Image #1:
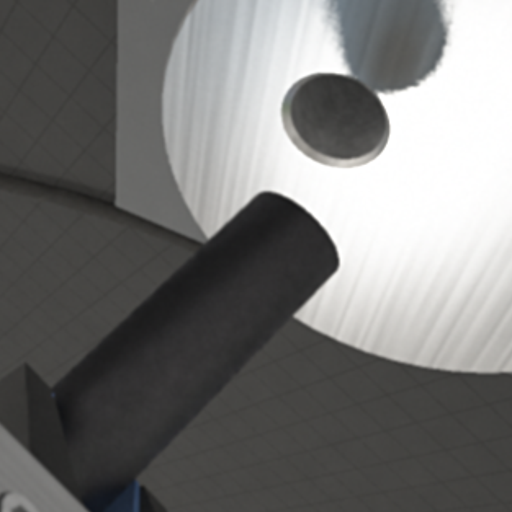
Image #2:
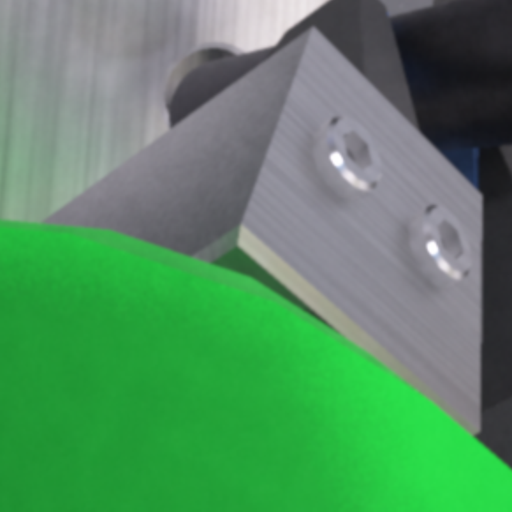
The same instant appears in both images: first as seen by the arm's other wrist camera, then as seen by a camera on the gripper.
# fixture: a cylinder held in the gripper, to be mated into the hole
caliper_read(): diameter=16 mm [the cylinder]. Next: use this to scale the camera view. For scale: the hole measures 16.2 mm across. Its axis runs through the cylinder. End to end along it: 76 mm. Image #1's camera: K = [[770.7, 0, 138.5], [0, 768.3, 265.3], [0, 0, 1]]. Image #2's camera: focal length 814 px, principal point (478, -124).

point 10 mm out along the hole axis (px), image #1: (311, 157)
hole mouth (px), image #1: (334, 122)
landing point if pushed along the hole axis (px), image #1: (353, 136)
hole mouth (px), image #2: (211, 92)
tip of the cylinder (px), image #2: (218, 112)

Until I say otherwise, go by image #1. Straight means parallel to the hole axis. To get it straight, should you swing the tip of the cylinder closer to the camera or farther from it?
farther

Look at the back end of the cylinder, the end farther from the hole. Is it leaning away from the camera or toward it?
Away

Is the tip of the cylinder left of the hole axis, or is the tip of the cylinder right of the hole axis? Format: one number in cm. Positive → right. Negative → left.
0.39
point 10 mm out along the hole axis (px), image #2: (222, 102)
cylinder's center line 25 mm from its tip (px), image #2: (305, 98)
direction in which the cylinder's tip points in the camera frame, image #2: [-0.69, 0.27, 0.67]
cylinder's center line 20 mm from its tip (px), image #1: (200, 327)
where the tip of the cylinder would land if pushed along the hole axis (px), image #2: (191, 85)
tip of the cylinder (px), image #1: (294, 234)
